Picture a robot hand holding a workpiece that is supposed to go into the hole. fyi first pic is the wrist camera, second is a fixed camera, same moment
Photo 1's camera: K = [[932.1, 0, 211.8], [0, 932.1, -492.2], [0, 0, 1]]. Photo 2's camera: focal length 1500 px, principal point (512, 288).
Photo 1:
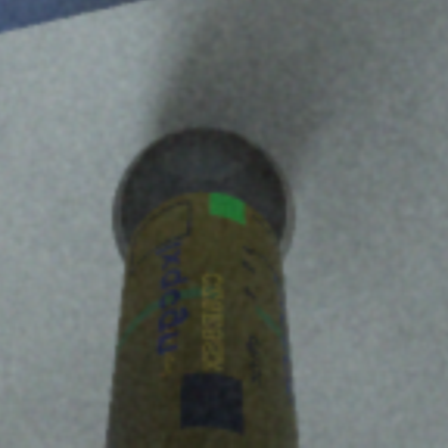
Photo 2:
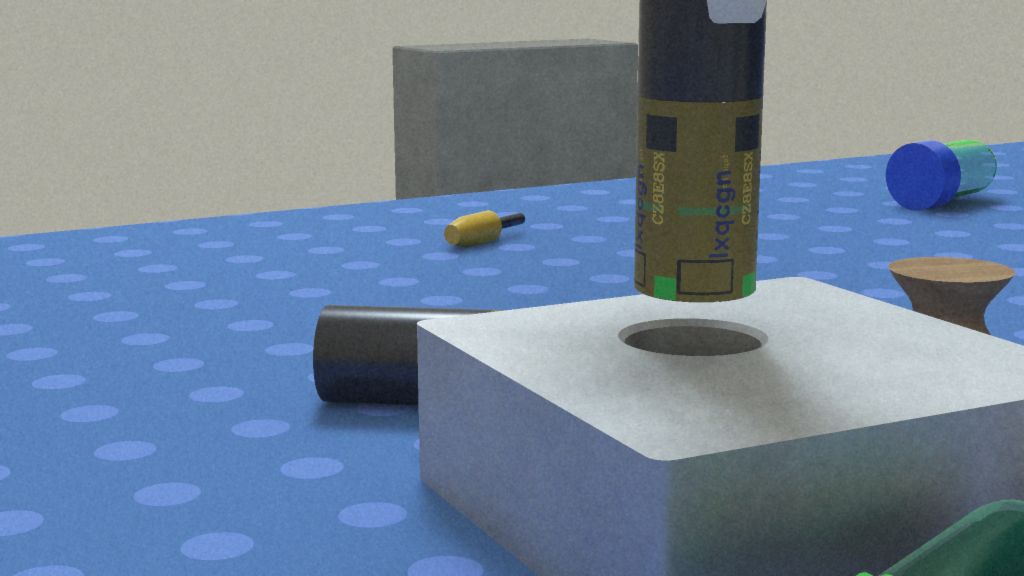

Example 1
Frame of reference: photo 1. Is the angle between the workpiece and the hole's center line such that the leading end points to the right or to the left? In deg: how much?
0.0°
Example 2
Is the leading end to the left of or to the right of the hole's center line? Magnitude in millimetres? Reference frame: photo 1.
0.1 mm right
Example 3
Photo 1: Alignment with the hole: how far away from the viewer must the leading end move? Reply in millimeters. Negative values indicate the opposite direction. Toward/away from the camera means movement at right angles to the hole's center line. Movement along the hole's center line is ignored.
0.0
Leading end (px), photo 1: (203, 266)
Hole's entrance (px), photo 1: (203, 217)
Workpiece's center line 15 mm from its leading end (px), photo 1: (202, 375)
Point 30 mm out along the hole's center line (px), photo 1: (201, 428)
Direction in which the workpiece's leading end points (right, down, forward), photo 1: [0.00, -0.03, 1.00]
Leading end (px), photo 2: (694, 289)
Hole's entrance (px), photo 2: (692, 336)
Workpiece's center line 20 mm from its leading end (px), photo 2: (697, 174)
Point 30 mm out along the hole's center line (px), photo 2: (696, 165)
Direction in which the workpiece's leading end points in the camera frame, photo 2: [0.00, 0.97, 0.24]
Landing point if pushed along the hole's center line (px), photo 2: (693, 336)
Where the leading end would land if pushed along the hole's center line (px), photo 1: (204, 217)
